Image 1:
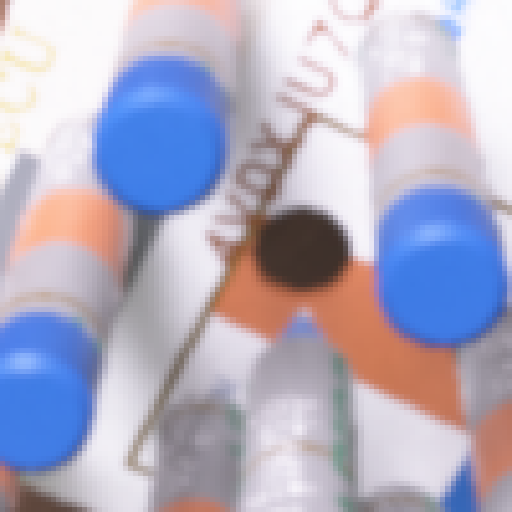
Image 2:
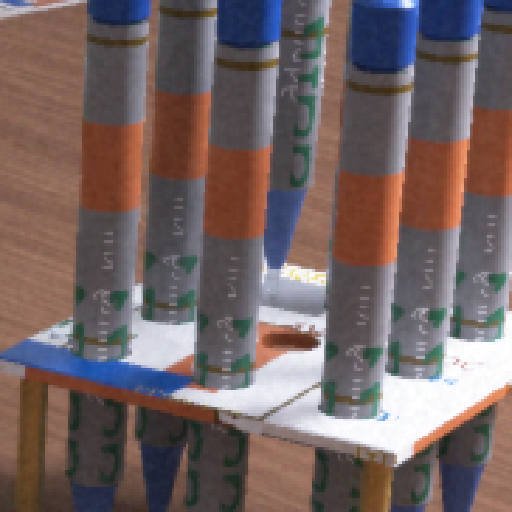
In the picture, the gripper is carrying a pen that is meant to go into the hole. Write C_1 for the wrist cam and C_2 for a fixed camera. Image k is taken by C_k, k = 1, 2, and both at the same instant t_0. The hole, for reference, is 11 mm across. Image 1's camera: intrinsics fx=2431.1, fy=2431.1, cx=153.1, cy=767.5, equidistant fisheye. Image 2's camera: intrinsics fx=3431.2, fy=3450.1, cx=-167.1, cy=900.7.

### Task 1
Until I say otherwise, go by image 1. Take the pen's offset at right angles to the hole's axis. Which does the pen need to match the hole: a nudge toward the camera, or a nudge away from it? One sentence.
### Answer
It needs a nudge toward the camera.
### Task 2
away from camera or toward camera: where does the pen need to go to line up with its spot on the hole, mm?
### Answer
toward camera, 4 mm
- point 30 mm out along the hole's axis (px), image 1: [303, 359]
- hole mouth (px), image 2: [289, 341]
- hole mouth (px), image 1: [303, 253]
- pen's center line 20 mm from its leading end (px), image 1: [301, 386]
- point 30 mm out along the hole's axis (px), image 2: [303, 175]
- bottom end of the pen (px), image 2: [272, 293]
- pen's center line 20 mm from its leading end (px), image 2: [282, 182]
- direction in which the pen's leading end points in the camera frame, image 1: [0.06, -0.52, 0.85]
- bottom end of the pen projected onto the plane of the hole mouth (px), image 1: [302, 285]
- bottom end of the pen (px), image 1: [302, 314]
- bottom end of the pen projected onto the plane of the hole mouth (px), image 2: [269, 340]
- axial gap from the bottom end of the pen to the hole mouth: 0.009 m
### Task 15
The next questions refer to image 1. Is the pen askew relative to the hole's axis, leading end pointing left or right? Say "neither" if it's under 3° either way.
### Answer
neither
